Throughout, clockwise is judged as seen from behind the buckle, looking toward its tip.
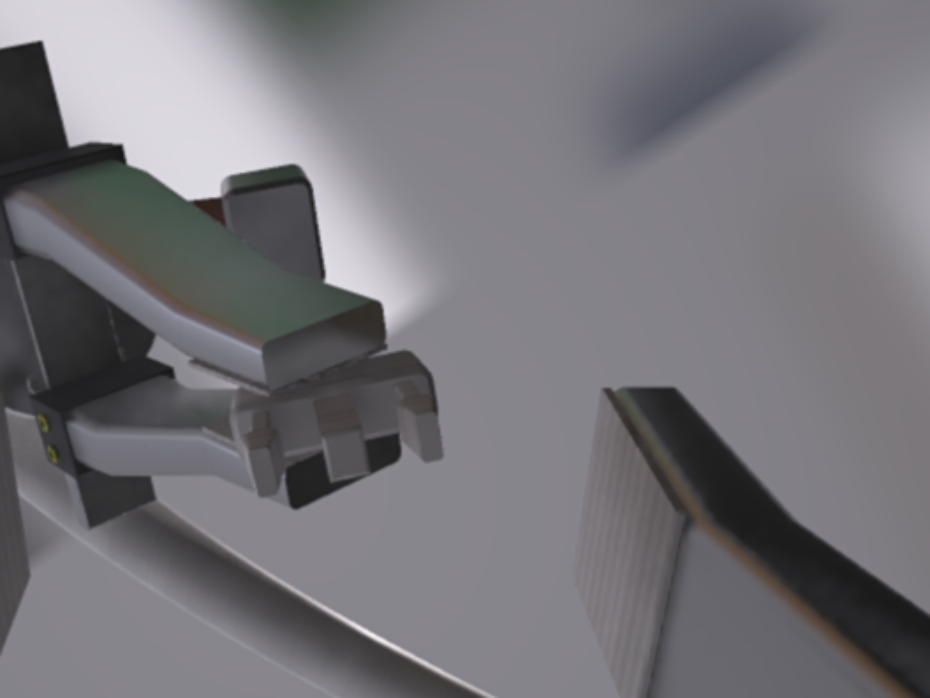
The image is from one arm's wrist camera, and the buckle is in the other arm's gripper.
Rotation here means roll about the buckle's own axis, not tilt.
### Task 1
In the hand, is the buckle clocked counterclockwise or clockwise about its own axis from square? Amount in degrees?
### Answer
clockwise, 2°

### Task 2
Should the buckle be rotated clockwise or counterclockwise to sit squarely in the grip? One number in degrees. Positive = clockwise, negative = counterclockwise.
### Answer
-2
